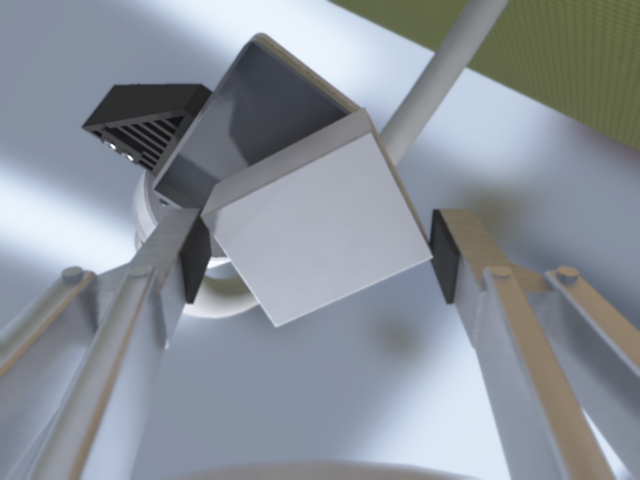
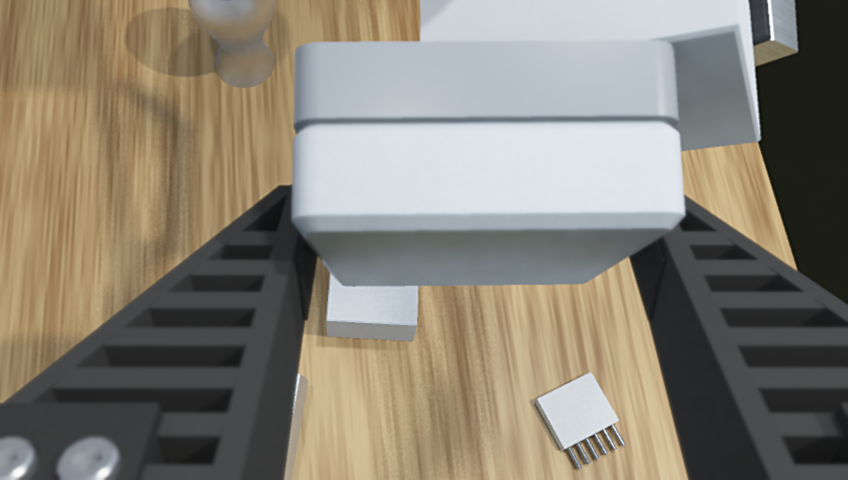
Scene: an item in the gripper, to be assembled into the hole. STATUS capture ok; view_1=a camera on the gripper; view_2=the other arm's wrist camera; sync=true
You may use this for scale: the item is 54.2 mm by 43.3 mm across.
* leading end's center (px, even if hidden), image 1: [319, 202]
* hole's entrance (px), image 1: [262, 163]
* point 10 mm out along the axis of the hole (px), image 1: [258, 174]
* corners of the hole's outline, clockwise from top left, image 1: [251, 41], [375, 136], [270, 264], [153, 189]
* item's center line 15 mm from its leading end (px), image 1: [319, 220]
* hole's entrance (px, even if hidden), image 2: [470, 117]
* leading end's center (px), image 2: [610, 116]
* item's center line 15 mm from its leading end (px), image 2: [605, 30]
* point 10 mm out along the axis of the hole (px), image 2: [469, 59]
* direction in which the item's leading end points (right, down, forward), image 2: [0.01, 0.98, -0.18]
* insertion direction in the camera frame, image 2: [0.01, 0.98, -0.18]
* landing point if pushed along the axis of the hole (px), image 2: [610, 117]
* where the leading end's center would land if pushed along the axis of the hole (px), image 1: [319, 202]
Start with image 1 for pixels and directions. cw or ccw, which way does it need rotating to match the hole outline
ccw
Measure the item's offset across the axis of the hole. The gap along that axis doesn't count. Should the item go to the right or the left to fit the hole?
It should go to the left.
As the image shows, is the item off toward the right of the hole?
Yes
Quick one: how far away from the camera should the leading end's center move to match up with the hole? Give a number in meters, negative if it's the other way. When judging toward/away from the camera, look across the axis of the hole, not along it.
-0.011
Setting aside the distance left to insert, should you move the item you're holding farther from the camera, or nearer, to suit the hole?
Nearer
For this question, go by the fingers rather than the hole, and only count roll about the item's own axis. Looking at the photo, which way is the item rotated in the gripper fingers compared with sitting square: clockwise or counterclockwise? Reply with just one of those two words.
counterclockwise
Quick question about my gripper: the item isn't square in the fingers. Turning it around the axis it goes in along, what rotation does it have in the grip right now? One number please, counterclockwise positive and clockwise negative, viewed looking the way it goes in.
28°
